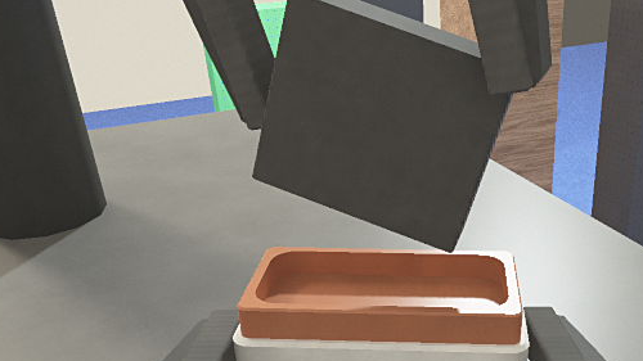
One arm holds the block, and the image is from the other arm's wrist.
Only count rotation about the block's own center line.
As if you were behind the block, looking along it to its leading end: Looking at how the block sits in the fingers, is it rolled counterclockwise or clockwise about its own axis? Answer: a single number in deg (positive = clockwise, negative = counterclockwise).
-19

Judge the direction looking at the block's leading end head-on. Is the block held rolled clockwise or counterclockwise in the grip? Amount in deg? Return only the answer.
clockwise, 19°

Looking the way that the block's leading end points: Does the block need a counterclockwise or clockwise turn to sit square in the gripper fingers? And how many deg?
clockwise, 19°

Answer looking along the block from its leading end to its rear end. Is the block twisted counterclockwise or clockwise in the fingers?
clockwise
